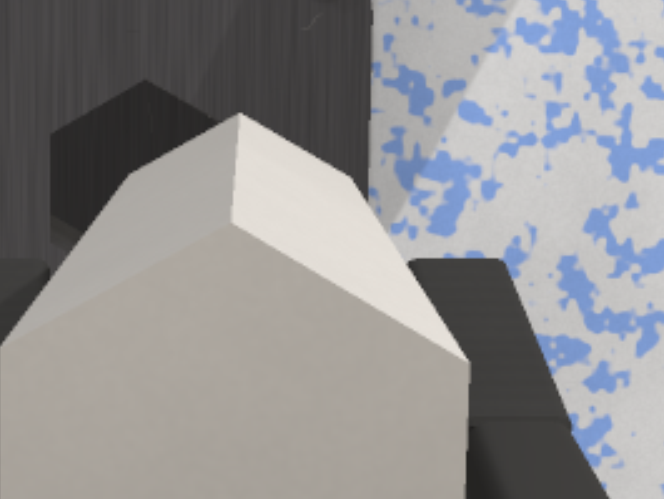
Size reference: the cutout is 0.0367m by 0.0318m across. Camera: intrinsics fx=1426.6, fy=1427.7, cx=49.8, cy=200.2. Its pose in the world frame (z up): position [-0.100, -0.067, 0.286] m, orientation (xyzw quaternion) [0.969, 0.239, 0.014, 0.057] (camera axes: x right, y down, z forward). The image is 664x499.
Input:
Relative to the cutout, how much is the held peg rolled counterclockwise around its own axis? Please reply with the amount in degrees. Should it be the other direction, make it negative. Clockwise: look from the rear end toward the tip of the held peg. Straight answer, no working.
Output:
0
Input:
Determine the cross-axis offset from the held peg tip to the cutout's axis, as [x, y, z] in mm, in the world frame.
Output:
[-7.8, -3.3, 0.0]
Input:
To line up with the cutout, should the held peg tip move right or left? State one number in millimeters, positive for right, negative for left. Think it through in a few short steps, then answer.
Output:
Tip at (237, 238), cutout at (145, 188)
Gap along the axis ≈ 53.8 mm
Pushed straight in, it lands at (195, 192)
Its miss has a component of 50.5 px right
Scale that way ≈ 5.97 px/mm
Offset = 50.5 / 5.97 = 8.5 mm
Answer: -8.5
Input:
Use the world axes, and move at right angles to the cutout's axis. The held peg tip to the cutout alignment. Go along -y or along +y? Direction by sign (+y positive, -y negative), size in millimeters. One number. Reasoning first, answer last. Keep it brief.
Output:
Move right ≈ -8.5 mm, along [0.89, 0.46, 0.00]
Move down in the image ≈ -0.7 mm, along [0.46, -0.89, 0.00]
y: -8.5 × 0.46 + -0.7 × -0.89 = -3.3 mm
Answer: -3.3
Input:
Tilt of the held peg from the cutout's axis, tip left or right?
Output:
Right
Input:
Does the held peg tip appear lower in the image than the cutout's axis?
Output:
Yes
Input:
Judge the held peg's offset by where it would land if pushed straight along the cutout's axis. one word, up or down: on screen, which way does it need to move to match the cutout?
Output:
up
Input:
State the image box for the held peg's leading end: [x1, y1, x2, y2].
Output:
[128, 120, 350, 354]
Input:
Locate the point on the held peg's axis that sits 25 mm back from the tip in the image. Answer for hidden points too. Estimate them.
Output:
(236, 272)
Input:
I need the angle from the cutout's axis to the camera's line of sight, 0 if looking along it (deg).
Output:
7
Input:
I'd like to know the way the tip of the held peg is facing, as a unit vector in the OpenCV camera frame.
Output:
[0.14, -0.13, 0.98]
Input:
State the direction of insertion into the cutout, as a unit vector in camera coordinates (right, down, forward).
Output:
[0.00, -0.12, 0.99]
